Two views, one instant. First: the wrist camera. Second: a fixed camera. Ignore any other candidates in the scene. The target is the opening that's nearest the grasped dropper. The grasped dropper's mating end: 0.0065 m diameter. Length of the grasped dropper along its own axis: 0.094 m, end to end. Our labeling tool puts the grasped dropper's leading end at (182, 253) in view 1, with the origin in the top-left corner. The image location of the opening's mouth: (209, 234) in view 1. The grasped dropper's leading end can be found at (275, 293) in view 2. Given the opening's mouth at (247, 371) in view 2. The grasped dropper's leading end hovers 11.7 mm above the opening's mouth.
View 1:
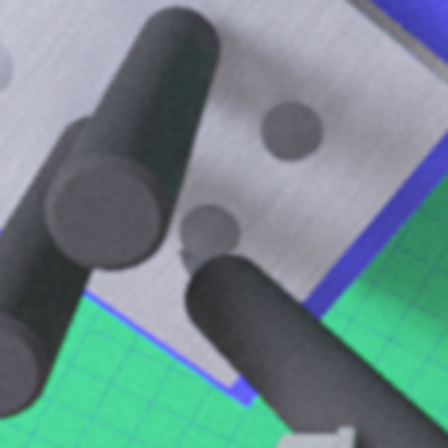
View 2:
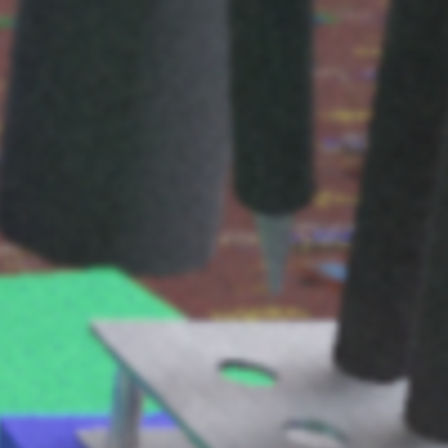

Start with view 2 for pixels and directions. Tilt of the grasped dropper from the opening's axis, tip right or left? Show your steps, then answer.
Tip at (275, 293)
30 mm back along its center line: (273, 124)
If it were straight, that would be at (306, 94)
The difference has a component of 28.2 px left
At about 7.52 px/mm, that's 28.2 / 7.52 = 3.8 mm
Its rear end leans asin(3.8 / 30) = 7° that way, so its tip points right
Answer: Right
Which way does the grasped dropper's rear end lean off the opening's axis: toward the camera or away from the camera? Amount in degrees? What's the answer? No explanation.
Toward, 21°
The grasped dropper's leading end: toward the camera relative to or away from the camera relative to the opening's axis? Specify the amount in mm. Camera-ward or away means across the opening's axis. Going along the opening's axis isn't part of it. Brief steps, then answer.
View 2: tip at (275, 293), opening at (247, 371)
View 1: tip at (182, 253), opening at (209, 234)
Let g be the gap along the axis, d the offset away from view 2's camera, and s the offset to the right in view 2
s ≈ 2.2 mm
In view 2 it looks 11.7 mm out along the axis: 0.93 g + 0.37 d = 11.7
In view 1 it looks -3.2 mm across the axis (right is positive): -0.82 d - 0.57 s = -3.2
Solving: g = 11.6 mm, d = 2.4 mm
Answer: Away, 2.4 mm
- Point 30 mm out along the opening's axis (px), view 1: (193, 310)
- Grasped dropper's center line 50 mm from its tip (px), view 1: (319, 387)
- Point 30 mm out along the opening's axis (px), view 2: (277, 174)
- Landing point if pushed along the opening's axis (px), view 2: (264, 369)
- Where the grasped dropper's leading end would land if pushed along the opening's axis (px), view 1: (188, 226)
